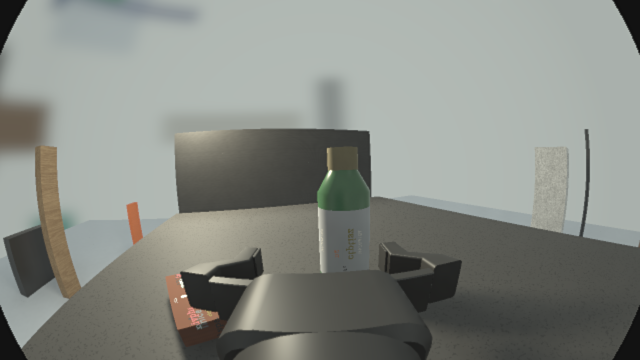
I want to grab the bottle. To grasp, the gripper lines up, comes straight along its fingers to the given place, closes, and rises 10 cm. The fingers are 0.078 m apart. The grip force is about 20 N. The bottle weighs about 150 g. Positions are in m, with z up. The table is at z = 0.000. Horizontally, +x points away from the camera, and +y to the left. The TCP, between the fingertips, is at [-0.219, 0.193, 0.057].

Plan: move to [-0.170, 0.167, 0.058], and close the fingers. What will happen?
A finger catches its edge, and pushes it aside.

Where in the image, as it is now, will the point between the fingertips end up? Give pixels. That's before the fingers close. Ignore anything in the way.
[350, 233]

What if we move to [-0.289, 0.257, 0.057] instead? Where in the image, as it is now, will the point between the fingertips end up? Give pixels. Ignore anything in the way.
[174, 316]

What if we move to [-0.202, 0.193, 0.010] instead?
[322, 300]

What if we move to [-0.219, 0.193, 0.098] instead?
[318, 197]

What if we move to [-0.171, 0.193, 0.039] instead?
[321, 255]
